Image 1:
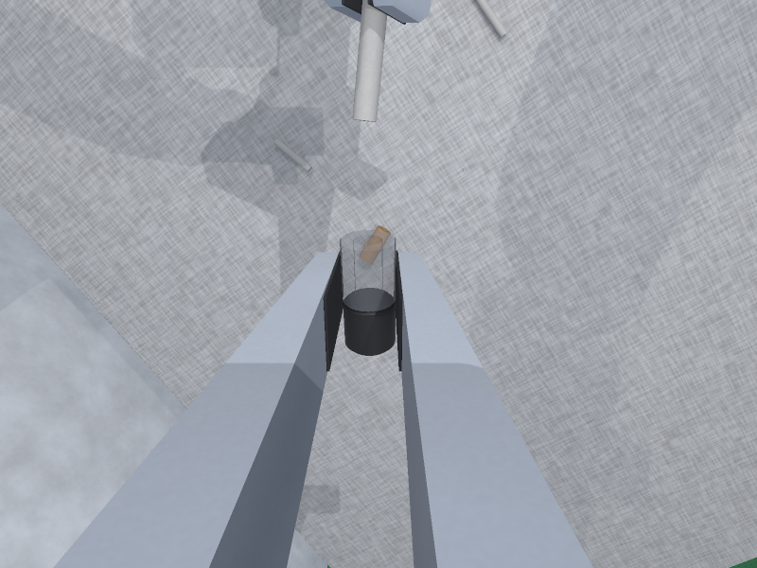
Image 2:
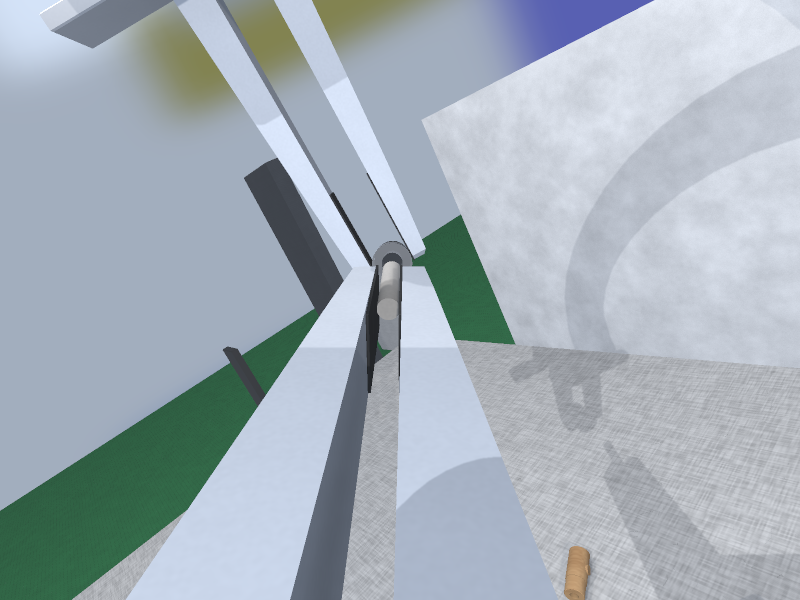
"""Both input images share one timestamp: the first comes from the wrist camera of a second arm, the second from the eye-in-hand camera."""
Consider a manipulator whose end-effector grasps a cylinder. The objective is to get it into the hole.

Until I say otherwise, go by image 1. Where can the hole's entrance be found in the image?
[367, 239]

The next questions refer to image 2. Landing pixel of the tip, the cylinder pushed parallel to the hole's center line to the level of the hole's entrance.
[392, 263]

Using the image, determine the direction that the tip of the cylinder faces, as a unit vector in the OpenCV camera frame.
[0.00, -0.34, 0.94]

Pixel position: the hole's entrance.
[392, 263]

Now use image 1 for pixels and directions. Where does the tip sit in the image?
[364, 120]

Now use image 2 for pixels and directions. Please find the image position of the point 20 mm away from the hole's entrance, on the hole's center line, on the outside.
[391, 267]

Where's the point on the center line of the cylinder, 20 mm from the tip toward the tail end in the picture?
[390, 291]

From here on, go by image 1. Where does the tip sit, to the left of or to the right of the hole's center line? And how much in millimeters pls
0.1 mm left

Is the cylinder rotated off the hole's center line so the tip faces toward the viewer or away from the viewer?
Toward

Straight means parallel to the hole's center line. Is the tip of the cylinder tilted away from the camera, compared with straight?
No

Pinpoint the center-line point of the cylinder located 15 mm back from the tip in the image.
[371, 49]

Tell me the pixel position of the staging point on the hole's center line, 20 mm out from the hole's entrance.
[366, 162]

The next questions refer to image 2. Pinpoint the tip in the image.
[392, 270]

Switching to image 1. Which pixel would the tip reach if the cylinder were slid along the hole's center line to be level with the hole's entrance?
[367, 239]

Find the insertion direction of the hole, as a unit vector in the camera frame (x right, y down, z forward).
[0.01, 0.89, 0.46]

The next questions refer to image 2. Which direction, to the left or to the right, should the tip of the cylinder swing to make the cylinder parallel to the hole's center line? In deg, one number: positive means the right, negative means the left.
-1
